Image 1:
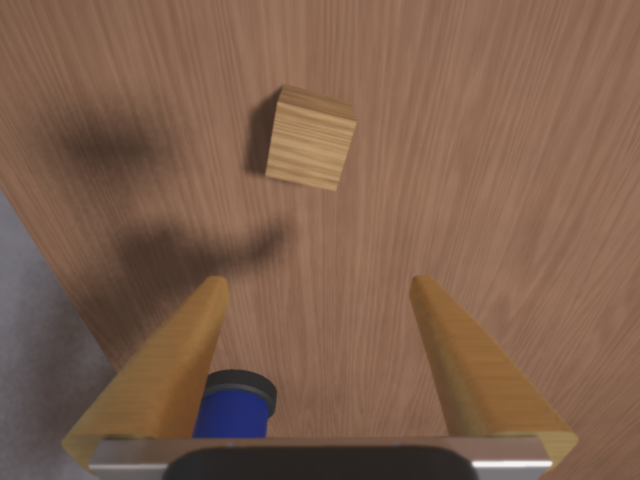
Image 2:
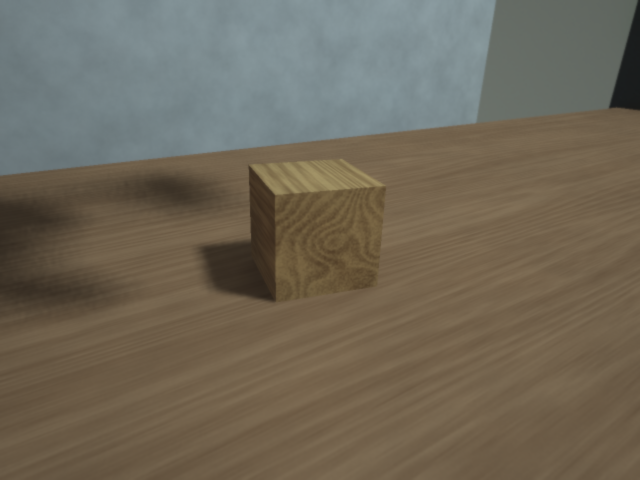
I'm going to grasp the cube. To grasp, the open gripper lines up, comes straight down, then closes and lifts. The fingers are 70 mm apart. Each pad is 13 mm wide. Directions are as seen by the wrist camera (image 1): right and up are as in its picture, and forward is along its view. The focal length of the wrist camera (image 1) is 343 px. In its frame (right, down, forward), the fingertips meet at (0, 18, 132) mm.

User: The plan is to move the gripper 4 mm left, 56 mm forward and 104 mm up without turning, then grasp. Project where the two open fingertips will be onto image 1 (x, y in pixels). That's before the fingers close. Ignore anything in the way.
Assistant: (247, 83) and (376, 82)

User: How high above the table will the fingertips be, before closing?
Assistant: 20 mm

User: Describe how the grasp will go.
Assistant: A finger catches its edge, and pushes it aside.
